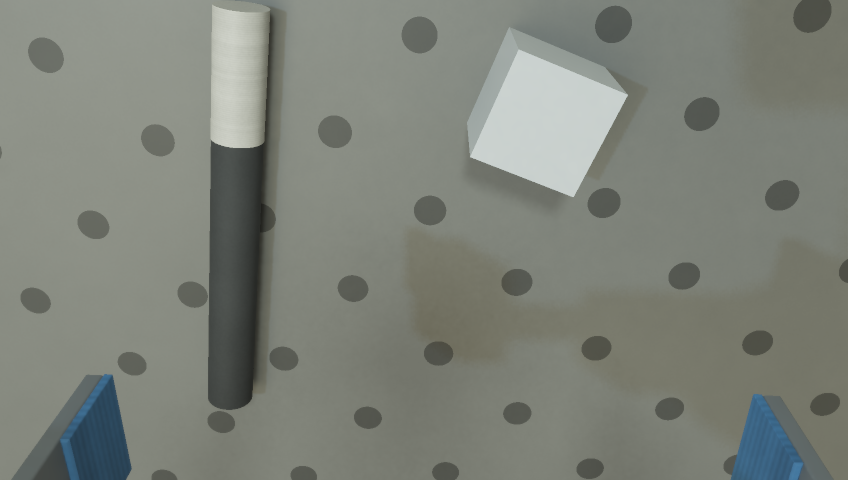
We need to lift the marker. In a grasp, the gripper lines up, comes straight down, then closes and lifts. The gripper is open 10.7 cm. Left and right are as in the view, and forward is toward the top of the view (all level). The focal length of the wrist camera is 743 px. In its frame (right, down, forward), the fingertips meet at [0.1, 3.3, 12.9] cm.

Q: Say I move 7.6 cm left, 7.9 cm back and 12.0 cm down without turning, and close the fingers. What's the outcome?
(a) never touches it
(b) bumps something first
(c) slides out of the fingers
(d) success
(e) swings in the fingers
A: d

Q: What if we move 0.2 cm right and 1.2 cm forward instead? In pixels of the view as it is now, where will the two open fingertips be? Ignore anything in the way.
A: [121, 365] and [764, 385]
